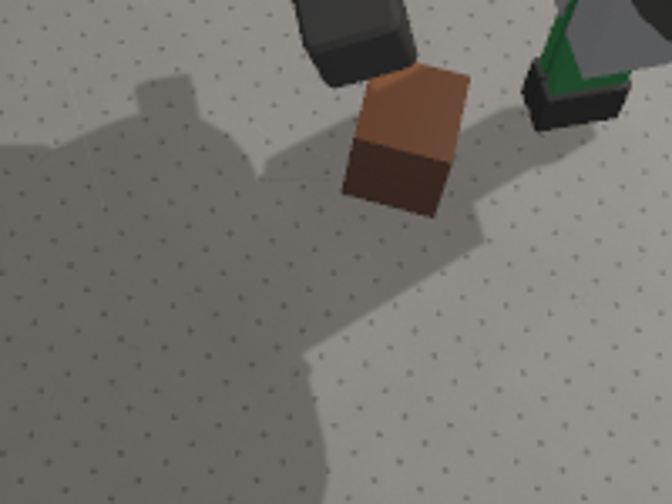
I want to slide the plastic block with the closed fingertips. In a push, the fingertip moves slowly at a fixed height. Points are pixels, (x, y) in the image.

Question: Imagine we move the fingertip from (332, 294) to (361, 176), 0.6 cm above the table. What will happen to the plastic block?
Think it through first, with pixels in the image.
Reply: In the image, it goes mostly up.
The center of mass is at (404, 135). Projected to the push's height, it's at (399, 154).
The push's line passes left of the center of mass.
Pushing up, left of the center of mass, turns it clockwise.
Answer: It slides, and turns clockwise by about 20° (seen from above).
